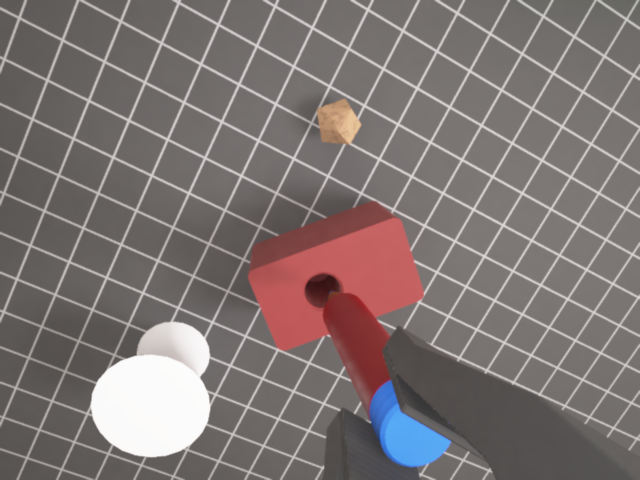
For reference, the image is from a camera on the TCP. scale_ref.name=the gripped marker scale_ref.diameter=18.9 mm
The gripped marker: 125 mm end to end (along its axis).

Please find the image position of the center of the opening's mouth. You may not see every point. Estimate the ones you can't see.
[322, 291]
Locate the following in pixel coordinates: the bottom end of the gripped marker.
[331, 292]
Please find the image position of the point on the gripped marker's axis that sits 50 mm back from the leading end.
[352, 327]
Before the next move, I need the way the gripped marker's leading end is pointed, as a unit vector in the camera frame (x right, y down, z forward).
[-0.15, -0.16, 0.98]
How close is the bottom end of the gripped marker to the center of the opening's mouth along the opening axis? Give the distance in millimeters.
15.8 mm
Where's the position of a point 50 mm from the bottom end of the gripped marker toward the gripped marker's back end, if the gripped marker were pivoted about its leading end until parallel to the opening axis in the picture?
[345, 336]
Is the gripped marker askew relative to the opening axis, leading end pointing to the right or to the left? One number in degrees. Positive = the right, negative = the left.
-4
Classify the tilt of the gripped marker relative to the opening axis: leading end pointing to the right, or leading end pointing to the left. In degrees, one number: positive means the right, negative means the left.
-4
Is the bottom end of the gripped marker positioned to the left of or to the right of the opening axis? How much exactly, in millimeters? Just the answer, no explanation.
right, 3.9 mm
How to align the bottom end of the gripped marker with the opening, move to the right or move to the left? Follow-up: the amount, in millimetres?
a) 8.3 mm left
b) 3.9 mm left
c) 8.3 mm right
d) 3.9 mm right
b
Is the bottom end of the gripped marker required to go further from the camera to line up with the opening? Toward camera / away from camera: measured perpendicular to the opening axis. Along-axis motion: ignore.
yes
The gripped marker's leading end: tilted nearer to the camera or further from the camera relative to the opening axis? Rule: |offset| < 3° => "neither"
further
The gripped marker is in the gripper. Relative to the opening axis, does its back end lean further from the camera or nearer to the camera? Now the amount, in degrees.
nearer, 4°
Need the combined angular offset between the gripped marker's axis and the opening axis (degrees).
6°
